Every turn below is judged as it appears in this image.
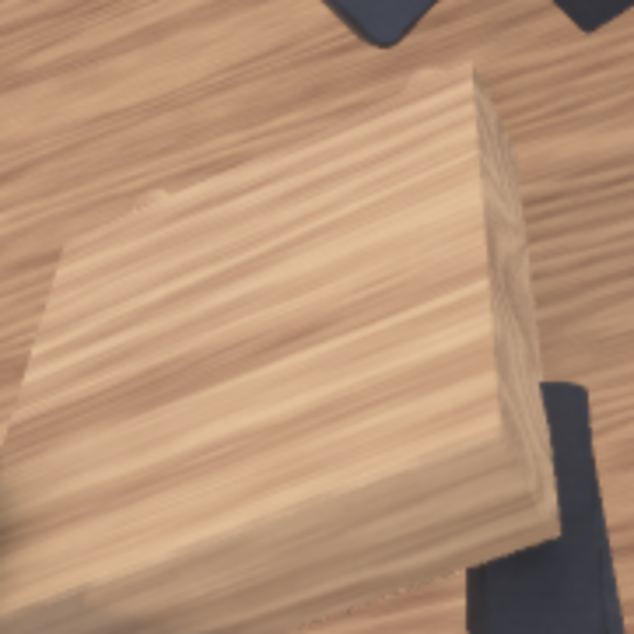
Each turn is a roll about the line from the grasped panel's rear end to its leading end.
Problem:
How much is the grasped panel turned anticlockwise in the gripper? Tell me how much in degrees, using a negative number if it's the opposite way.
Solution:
28

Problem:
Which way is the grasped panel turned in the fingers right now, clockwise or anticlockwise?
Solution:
Anticlockwise
